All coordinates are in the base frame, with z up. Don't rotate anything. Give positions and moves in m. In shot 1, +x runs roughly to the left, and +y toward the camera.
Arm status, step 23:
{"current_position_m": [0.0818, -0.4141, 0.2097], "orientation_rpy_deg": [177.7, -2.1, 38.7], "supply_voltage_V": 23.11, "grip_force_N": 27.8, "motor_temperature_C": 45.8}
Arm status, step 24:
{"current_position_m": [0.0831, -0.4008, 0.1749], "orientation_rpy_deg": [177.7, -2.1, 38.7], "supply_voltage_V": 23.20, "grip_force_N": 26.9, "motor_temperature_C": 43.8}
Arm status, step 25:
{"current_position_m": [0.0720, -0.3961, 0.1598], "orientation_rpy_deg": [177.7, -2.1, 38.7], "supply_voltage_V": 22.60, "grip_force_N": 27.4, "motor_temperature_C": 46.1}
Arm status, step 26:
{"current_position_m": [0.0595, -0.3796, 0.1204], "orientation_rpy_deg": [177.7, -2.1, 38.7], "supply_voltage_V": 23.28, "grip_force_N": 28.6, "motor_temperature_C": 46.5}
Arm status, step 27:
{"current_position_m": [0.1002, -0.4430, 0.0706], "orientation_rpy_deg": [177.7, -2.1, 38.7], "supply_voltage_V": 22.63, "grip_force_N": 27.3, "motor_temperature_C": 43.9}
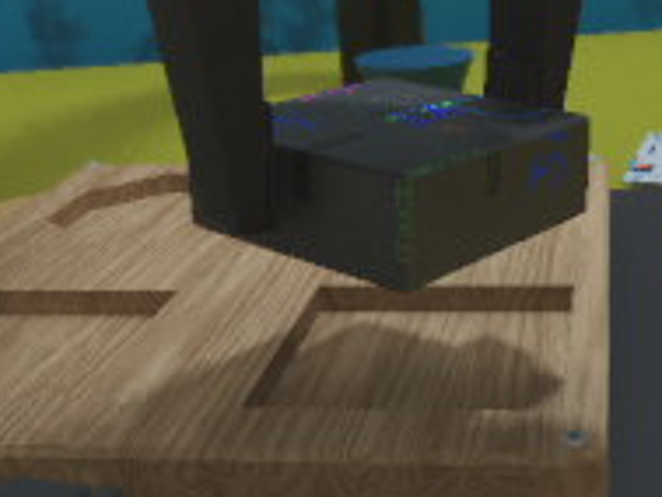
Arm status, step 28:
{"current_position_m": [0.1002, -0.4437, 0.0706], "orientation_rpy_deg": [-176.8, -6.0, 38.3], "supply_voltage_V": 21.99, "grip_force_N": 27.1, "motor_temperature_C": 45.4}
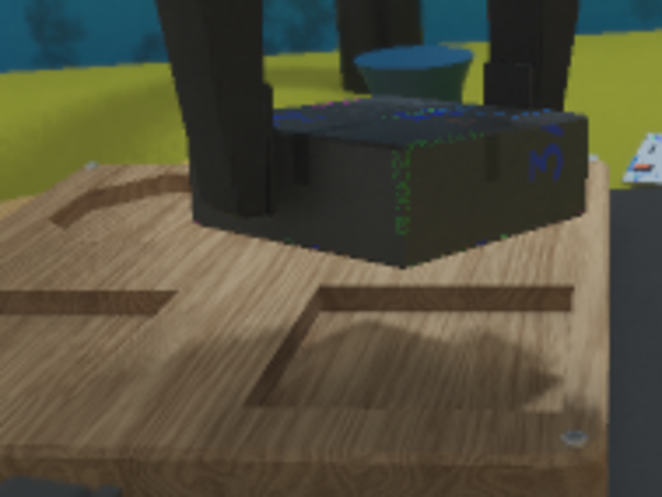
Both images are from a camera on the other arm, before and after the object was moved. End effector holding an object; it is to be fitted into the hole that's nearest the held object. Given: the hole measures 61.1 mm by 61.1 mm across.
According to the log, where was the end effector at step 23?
[0.0818, -0.4141, 0.2097]
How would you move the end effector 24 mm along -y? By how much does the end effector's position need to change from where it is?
[0.0000, -0.0240, 0.0000]
